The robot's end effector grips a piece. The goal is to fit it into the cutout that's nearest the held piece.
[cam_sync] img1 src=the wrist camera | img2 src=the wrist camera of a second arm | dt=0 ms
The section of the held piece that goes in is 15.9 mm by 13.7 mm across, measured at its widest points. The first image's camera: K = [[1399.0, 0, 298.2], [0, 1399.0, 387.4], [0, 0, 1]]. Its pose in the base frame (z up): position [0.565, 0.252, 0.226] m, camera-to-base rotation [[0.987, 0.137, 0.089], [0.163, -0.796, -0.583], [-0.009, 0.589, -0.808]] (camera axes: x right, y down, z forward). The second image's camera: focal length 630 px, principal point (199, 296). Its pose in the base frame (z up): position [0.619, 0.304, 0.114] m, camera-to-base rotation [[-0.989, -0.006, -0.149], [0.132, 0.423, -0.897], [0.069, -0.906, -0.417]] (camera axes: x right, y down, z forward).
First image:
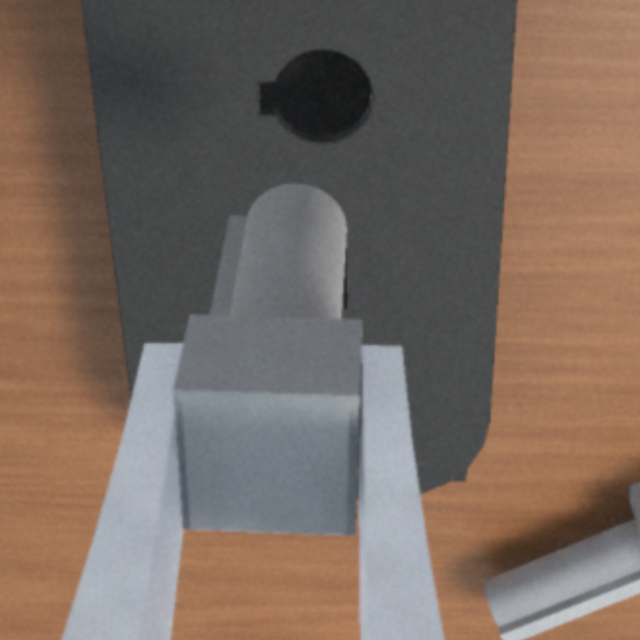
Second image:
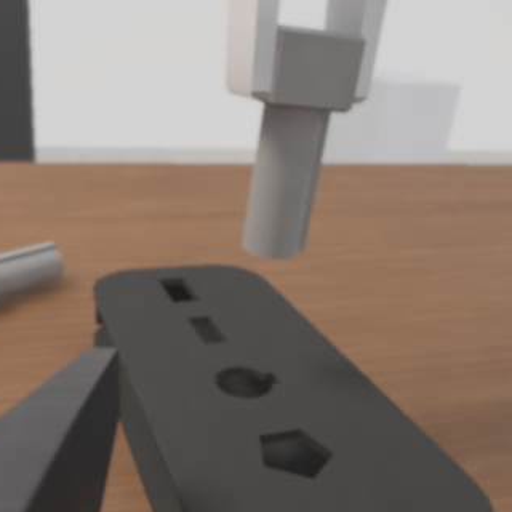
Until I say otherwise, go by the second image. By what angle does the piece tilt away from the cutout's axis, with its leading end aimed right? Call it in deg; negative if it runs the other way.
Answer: -2.6
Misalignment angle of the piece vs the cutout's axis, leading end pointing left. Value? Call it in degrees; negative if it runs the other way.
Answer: +2.6
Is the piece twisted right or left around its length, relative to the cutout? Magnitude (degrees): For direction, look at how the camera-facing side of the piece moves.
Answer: left, 1.5°
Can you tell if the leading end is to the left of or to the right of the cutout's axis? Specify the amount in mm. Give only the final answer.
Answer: right, 2.4 mm
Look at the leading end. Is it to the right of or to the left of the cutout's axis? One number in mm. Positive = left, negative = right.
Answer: -2.4
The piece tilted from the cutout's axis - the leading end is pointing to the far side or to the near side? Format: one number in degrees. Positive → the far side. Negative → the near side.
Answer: -1.3
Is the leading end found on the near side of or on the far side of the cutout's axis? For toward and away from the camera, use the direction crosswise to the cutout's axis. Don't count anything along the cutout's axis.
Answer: far side
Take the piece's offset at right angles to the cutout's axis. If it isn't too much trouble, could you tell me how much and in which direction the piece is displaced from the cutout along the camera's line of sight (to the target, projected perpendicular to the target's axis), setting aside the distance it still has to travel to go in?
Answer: 3.5 mm away from the camera
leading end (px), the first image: (296, 228)
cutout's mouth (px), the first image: (322, 97)
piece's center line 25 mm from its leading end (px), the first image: (283, 331)
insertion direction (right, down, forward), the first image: [0.01, -0.59, 0.81]
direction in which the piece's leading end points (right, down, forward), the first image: [0.06, -0.59, 0.81]
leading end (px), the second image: (268, 249)
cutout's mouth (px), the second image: (243, 381)
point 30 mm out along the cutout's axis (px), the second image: (255, 280)
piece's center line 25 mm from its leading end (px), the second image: (285, 149)
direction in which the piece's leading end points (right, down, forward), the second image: [-0.12, 0.91, 0.40]
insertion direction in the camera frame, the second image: [-0.07, 0.91, 0.42]
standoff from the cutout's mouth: 37.3 mm
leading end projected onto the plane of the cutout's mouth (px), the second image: (253, 375)
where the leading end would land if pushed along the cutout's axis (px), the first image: (298, 110)
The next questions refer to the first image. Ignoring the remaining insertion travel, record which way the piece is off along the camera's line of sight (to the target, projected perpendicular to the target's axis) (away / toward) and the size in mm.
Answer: Away, 2.1 mm
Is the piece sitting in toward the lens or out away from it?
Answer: out
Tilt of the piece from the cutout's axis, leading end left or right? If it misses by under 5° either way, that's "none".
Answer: none
